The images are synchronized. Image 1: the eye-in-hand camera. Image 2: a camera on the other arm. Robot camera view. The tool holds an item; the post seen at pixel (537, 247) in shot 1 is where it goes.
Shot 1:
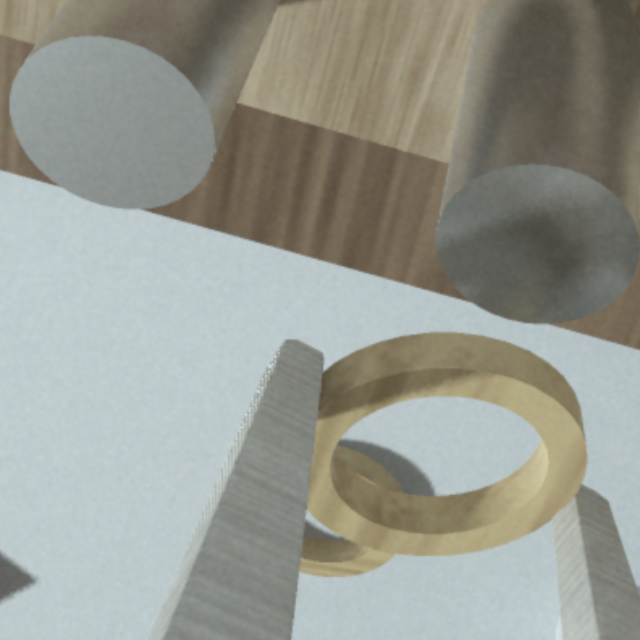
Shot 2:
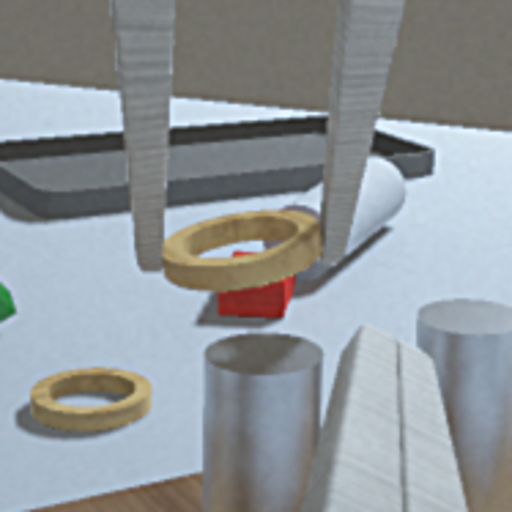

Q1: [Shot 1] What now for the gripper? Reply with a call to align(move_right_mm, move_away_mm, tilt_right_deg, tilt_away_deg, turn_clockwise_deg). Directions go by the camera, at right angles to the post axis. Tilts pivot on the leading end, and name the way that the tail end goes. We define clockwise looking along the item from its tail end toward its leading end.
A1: align(7.5, -16.2, -9, -4, 0)
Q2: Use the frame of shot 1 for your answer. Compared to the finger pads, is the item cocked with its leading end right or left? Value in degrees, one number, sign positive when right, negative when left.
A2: -10
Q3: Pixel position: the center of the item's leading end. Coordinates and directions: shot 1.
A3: [437, 430]
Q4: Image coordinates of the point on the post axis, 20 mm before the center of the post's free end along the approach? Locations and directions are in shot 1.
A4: [523, 389]
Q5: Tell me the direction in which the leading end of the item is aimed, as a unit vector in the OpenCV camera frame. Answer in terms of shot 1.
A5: [-0.04, -0.64, 0.77]
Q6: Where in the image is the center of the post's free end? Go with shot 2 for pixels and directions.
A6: [264, 352]
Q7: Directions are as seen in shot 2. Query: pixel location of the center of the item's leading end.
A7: [243, 261]
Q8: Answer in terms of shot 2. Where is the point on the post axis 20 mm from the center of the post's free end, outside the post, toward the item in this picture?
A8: [267, 239]
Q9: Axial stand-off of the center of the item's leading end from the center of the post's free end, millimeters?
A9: 11.0 mm
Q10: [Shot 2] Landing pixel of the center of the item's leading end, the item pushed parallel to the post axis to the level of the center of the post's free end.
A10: [242, 318]
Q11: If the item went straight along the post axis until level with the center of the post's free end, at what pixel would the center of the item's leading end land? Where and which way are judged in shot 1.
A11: [449, 355]
